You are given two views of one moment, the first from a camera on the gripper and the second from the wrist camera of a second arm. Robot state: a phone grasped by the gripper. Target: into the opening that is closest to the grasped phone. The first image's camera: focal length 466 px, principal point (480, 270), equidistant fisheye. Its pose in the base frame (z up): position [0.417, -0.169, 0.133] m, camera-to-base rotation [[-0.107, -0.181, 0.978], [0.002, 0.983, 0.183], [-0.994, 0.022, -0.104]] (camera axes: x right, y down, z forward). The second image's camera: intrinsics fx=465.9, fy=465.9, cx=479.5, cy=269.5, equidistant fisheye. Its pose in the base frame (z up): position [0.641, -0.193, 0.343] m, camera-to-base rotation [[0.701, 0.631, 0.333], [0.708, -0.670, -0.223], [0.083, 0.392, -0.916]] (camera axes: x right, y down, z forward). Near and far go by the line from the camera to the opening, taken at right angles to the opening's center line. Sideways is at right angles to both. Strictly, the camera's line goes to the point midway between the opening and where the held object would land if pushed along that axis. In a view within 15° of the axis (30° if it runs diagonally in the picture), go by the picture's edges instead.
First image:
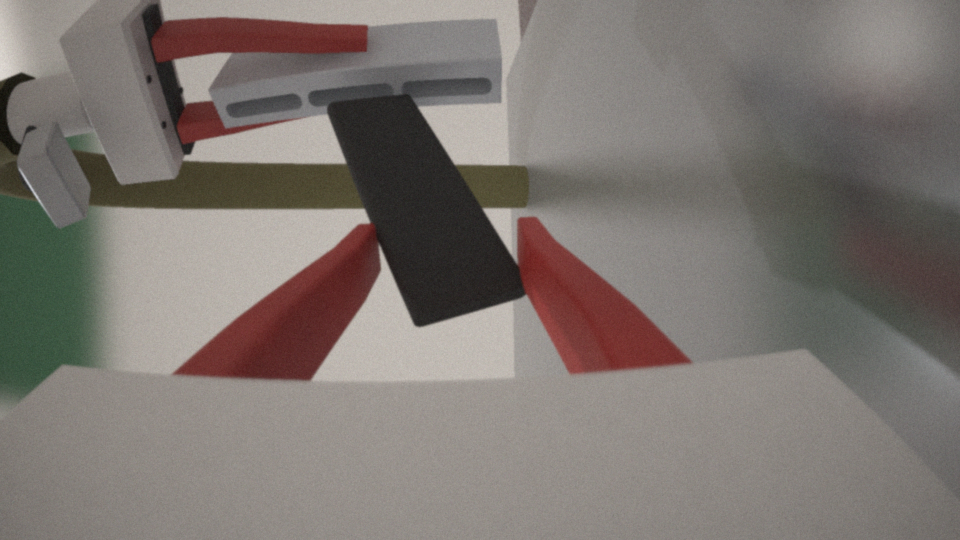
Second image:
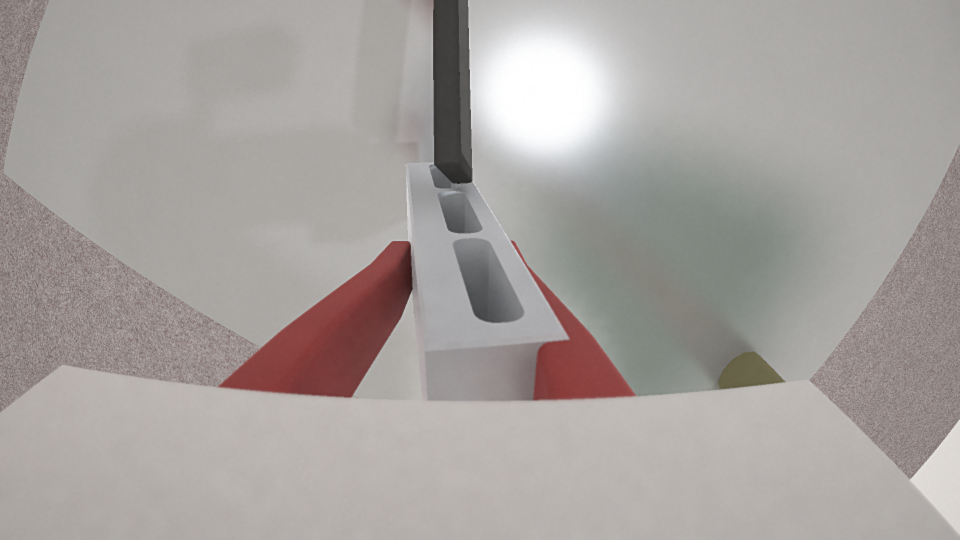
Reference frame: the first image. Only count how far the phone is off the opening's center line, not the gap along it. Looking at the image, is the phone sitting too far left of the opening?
No
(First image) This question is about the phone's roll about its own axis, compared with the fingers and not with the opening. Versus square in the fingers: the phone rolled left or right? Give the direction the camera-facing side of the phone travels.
right
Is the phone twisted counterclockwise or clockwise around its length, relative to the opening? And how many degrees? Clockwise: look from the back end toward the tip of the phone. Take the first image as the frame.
clockwise, 14°
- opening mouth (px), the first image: (350, 95)
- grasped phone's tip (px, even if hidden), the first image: (369, 104)
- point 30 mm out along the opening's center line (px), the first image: (340, 128)
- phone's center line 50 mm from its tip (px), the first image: (398, 159)
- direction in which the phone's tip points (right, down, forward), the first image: [-0.43, -0.76, 0.49]
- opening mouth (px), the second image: (457, 209)
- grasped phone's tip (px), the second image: (455, 175)
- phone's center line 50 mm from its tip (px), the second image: (453, 56)
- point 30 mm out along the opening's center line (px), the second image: (458, 128)
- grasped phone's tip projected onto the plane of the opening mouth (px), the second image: (455, 199)
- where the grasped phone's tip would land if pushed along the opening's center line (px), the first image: (372, 93)
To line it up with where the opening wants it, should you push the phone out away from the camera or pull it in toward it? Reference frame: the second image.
Pull in
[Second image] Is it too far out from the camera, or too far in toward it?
Too far out from the camera, 12.6 mm.
